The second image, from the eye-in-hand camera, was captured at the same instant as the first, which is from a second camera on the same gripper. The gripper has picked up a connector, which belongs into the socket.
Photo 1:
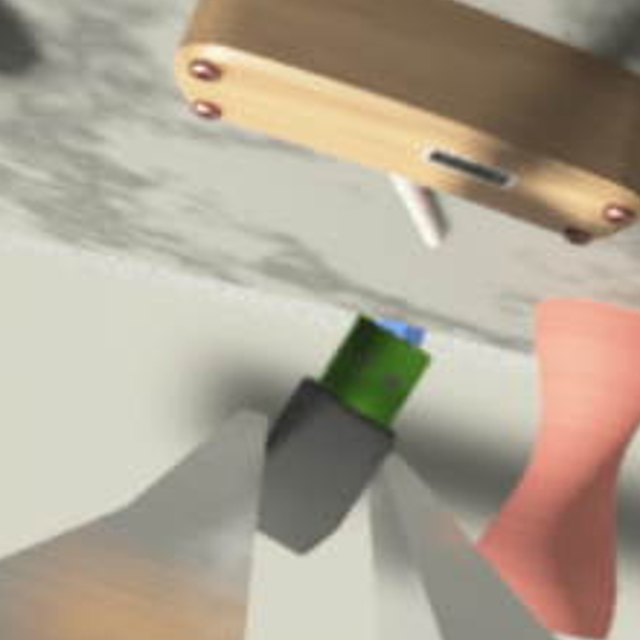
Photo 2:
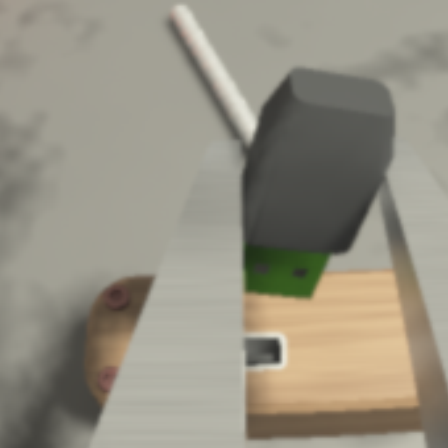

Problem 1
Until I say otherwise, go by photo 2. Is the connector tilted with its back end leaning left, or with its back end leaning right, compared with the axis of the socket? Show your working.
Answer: Leading end at [269, 284]
30 mm back along its center line: [331, 120]
If it were straight, that would be at [274, 164]
The difference has a component of 60.9 px right
At about 8.93 px/mm, that's 60.9 / 8.93 = 6.8 mm
Its back end leans asin(6.8 / 30) = 13° that way, so its leading end points left
Answer: right
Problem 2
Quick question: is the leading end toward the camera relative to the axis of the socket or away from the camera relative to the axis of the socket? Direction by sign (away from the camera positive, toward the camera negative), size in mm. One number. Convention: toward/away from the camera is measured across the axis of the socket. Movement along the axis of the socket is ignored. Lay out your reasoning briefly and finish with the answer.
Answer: Photo 2: leading end at [269, 284], socket at [244, 351]
Photo 1: leading end at [396, 334], socket at [469, 168]
Let g be the gap along the axis, d the offset away from photo 2's camera, and s the offset to the right in photo 2
s ≈ 3.8 mm
In photo 2 it looks 9.4 mm out along the axis: 0.35 g + 0.94 d - 0.04 s = 9.4
In photo 1 it looks 25.2 mm out along the axis: 0.93 g + 0.35 d - 0.08 s = 25.2
Solving: g = 27.4 mm, d = -0.1 mm
Answer: -0.1
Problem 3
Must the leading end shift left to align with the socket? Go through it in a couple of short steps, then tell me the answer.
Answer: Leading end at [269, 284], socket at [244, 351]
Gap along the axis ≈ 27.4 mm
Pushed straight in, it lands at [266, 352]
Its miss has a component of 21.8 px right
Scale that way ≈ 5.79 px/mm
Offset = 21.8 / 5.79 = 3.8 mm
Answer: yes
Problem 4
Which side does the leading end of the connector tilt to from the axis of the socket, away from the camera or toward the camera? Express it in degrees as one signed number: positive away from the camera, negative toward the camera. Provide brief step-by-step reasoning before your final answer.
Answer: Leading end at [269, 284]
30 mm back along its center line: [331, 120]
If it were straight, that would be at [274, 164]
The difference has a component of 53.5 px away from the camera
At about 7.25 px/mm, that's 53.5 / 7.25 = 7.4 mm
Its back end leans asin(7.4 / 30) = 14° that way, so its leading end points toward the camera
Answer: -14
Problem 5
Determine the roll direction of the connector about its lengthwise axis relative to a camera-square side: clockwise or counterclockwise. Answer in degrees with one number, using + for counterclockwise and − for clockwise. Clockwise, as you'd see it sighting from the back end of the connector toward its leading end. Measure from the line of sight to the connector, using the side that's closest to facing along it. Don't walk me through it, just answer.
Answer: 20
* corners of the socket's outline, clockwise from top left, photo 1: [434, 148], [514, 177], [503, 186], [426, 159]
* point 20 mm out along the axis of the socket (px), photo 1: [435, 293]
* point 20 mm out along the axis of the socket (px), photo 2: [243, 305]
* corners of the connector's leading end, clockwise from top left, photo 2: [227, 267], [308, 276], [311, 301], [228, 292]
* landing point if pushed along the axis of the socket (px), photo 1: [446, 159]
